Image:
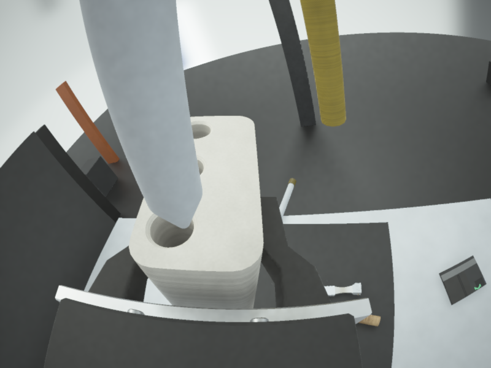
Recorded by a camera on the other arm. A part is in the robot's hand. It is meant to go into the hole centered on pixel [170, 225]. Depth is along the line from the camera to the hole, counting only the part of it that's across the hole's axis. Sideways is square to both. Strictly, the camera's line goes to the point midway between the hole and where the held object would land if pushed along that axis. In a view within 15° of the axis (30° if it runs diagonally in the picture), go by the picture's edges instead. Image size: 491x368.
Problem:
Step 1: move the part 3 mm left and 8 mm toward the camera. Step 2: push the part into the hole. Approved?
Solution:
Not yet. That move goes the wrong way. Swing the part's rear end 2° away from the camera, pivoting on its tip. Move the part 3 mm left and 8 mm away from the camera. Then guide it straight in.

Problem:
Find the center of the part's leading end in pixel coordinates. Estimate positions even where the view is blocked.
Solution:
(184, 223)

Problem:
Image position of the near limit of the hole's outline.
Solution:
(177, 243)

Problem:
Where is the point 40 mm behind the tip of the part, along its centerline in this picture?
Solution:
(132, 25)

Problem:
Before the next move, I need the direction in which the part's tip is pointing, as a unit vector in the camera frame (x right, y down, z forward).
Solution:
[0.00, 0.67, 0.74]

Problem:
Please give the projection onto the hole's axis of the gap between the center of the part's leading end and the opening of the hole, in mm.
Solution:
9 mm

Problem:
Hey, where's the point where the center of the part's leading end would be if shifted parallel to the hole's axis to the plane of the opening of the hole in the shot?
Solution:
(191, 244)
